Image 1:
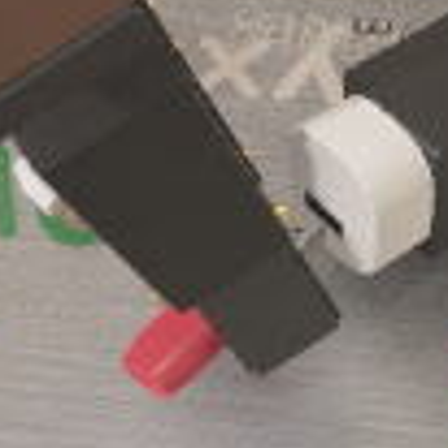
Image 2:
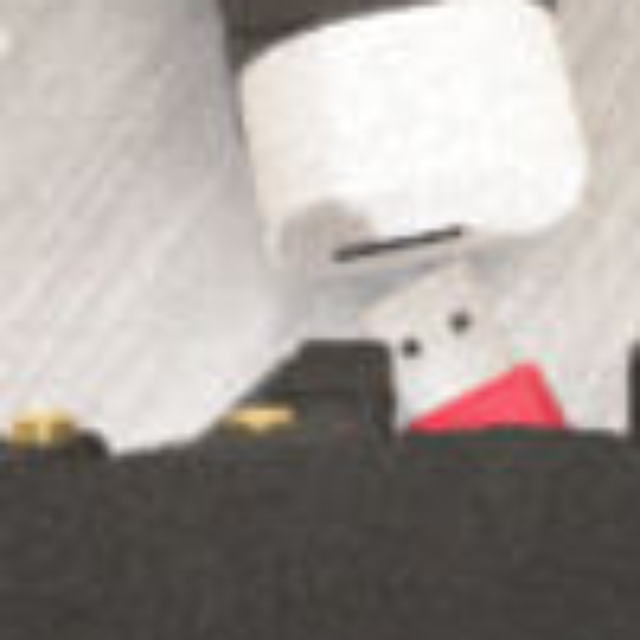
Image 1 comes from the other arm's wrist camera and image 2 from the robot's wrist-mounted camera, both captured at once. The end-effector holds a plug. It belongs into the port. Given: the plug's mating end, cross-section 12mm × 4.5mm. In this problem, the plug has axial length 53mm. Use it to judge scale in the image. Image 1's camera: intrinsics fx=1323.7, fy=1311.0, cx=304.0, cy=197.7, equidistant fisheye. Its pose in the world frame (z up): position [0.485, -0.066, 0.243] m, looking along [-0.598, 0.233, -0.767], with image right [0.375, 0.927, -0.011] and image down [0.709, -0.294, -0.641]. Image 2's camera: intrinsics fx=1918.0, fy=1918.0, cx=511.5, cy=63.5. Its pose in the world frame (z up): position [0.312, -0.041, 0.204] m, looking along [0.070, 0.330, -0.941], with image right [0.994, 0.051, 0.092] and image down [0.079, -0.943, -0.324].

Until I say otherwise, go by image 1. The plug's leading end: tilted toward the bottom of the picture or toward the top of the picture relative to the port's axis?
Up
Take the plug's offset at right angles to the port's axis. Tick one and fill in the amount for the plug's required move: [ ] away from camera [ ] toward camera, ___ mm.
Away from camera, 2.4 mm
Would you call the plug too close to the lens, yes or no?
Yes
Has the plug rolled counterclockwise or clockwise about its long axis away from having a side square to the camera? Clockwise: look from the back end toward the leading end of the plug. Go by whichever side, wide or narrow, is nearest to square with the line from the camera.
Counterclockwise
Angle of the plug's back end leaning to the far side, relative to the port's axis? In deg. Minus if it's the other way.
-8
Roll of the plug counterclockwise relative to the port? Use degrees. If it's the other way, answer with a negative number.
5
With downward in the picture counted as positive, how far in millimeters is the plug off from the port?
-1.6 mm
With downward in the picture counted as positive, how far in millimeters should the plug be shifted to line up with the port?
+1.6 mm
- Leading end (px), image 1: (304, 216)
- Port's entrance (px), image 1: (323, 213)
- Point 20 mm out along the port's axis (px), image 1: (250, 258)
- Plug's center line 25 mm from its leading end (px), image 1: (231, 290)
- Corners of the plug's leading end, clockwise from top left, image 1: (281, 198), (325, 220), (327, 234), (283, 212)
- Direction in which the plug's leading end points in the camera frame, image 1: [0.61, -0.61, 0.50]
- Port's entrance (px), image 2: (398, 243)
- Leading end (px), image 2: (410, 286)
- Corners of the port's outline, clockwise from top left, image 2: (336, 250), (462, 224), (458, 236), (336, 261)
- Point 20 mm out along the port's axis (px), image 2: (442, 440)
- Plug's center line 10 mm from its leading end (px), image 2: (456, 378)
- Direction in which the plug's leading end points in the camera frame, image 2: [-0.46, -0.85, 0.25]
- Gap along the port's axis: 5.2 mm
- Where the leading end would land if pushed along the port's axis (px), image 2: (399, 236)
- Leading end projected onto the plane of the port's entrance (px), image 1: (323, 205)
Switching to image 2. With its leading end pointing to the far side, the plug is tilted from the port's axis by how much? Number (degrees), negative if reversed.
-1
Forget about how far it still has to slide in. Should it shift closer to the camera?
No
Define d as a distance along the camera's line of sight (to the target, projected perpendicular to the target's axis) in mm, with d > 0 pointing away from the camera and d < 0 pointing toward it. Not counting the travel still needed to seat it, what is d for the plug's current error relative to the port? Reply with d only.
-2.9
